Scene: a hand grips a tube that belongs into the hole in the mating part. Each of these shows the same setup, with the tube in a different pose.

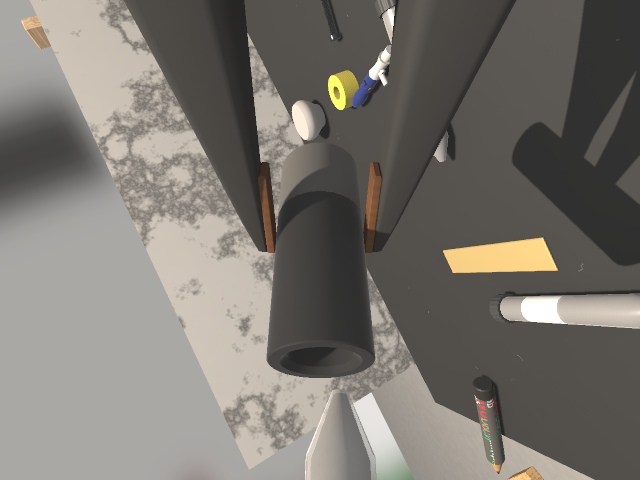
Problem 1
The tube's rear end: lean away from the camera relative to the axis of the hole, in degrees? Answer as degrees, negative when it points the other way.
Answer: -1
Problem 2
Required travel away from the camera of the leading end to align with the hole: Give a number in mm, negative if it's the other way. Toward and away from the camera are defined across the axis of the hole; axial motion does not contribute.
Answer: -2.1
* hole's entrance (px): (320, 362)
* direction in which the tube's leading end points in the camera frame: [0.03, -0.79, 0.61]

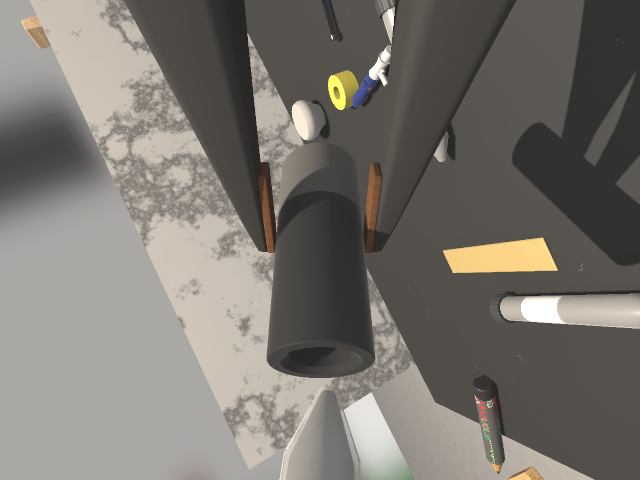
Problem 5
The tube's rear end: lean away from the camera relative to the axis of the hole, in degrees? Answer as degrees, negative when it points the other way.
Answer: -7
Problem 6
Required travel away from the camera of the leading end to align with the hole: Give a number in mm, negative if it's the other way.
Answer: 5.7
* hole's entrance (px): (320, 362)
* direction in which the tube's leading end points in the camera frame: [0.11, -0.71, 0.69]

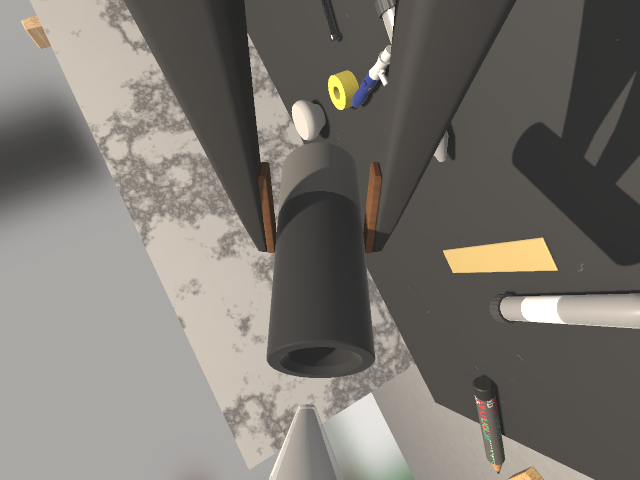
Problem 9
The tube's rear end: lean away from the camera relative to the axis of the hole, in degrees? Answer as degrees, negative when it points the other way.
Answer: 1
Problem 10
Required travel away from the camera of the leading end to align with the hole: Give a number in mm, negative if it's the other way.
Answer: 0.5
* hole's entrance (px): (320, 362)
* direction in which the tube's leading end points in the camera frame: [-0.01, -0.81, 0.58]

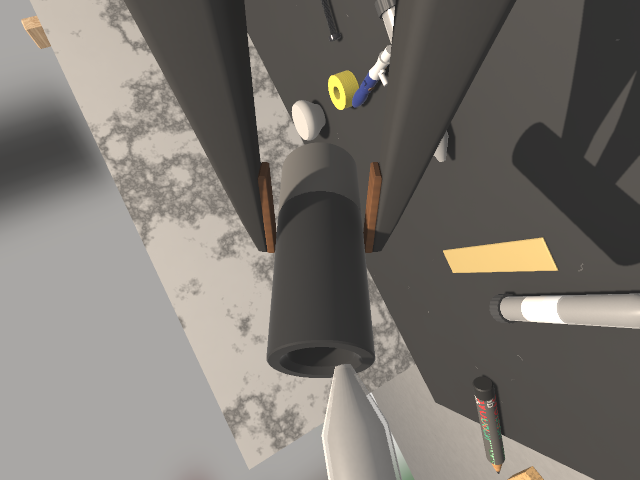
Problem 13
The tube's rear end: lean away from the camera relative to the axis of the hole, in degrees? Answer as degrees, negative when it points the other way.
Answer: 9
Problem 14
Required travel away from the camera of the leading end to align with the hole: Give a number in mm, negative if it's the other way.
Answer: 2.5
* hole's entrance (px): (320, 362)
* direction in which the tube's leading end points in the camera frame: [-0.17, -0.87, 0.47]

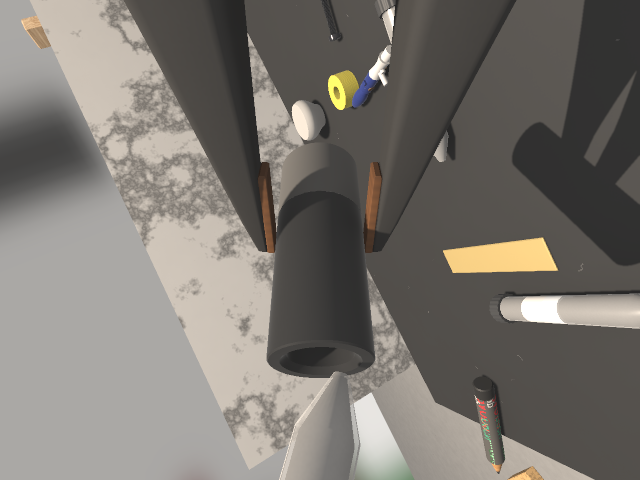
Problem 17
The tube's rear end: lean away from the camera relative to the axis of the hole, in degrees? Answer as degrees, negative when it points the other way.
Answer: 1
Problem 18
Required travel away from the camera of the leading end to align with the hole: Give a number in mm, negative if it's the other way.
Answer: -0.7
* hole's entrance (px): (320, 362)
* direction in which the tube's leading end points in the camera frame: [0.27, -0.78, 0.56]

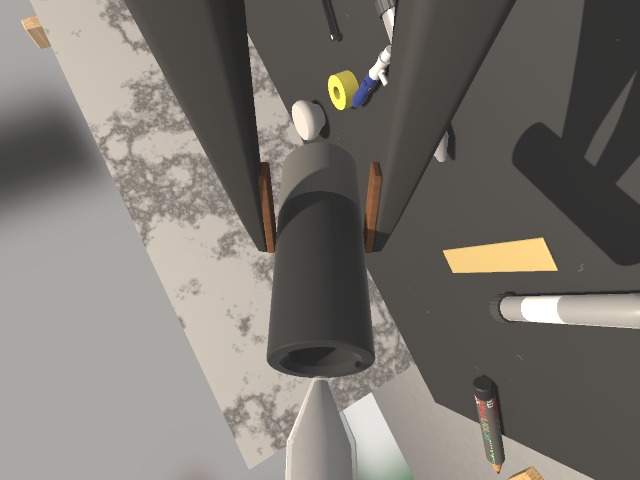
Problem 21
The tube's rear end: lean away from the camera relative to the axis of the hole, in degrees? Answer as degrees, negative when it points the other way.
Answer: 0
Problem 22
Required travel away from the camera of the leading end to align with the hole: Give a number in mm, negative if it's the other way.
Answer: 0.0
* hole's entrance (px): (320, 362)
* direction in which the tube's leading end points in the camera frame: [-0.01, -0.80, 0.60]

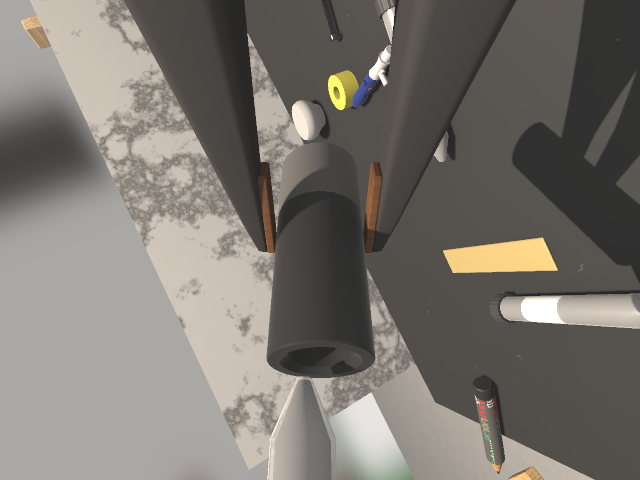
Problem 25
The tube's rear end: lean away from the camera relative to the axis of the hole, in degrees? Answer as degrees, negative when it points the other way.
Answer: 0
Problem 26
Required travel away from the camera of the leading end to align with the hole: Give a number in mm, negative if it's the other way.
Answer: -5.0
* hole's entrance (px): (320, 362)
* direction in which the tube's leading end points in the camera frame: [-0.01, -0.80, 0.60]

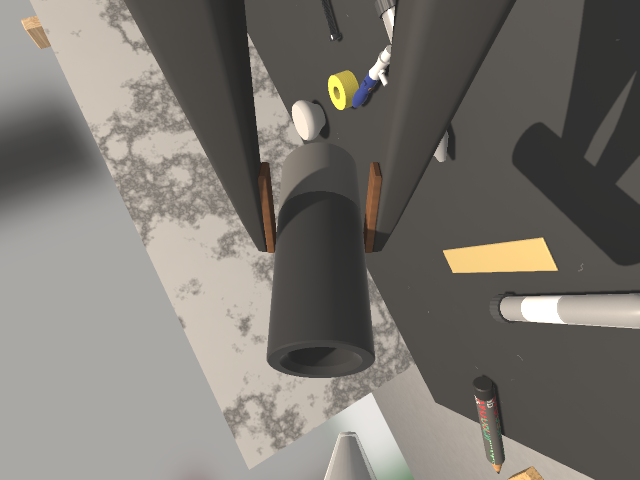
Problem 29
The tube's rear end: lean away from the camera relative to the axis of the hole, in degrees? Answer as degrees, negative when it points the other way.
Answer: 0
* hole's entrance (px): (320, 362)
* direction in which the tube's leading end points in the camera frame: [-0.01, -0.80, 0.60]
